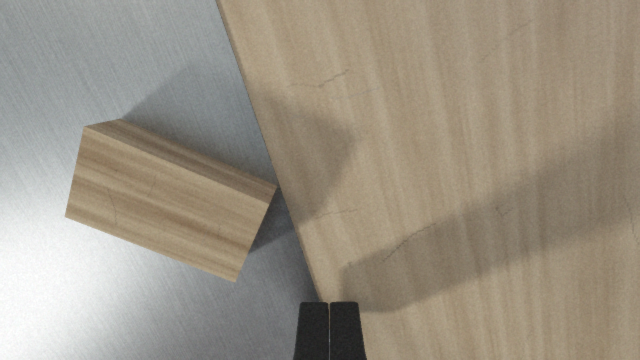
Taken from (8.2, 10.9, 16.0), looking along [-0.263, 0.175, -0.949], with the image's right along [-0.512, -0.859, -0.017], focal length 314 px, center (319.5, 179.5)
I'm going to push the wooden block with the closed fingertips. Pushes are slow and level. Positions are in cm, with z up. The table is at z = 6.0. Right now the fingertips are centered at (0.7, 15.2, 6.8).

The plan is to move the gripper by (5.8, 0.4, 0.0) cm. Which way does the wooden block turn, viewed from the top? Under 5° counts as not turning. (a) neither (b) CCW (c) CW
b
